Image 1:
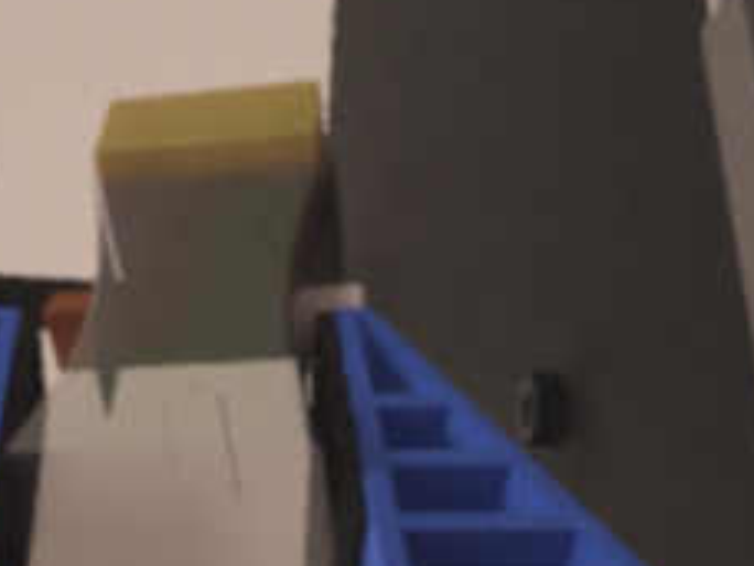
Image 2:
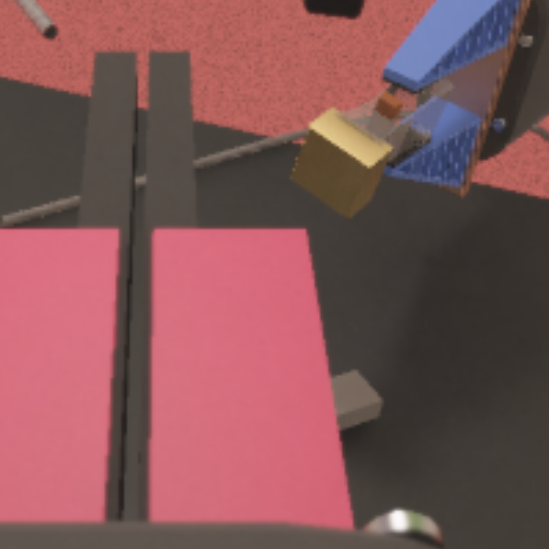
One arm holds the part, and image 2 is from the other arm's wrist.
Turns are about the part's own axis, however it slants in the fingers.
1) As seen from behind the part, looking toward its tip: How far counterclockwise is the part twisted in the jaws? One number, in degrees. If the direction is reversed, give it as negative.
9

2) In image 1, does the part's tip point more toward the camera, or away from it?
away
